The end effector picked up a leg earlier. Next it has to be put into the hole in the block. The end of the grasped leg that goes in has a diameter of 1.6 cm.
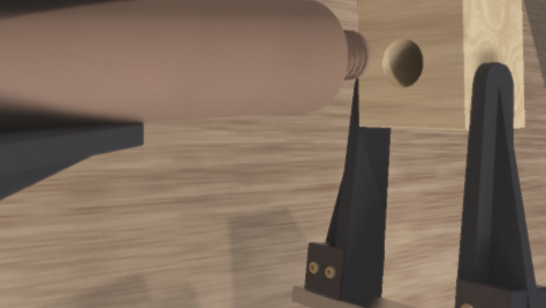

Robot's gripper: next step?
Swing the leg's rear end 3.0° toward the top of the picture and 2.4° to the far side, pivoting on its tip. Shift the leg 1.7 mm toward the bottom of the picture. Then guide it straight in.
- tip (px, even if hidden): (351, 55)
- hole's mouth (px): (402, 63)
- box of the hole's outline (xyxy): [382, 38, 423, 87]
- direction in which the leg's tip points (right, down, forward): [0.76, -0.03, 0.65]

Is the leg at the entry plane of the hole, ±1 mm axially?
no
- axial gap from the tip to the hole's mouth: 26.1 mm
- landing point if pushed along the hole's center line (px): (402, 58)
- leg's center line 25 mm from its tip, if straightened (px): (293, 51)
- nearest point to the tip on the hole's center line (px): (350, 60)
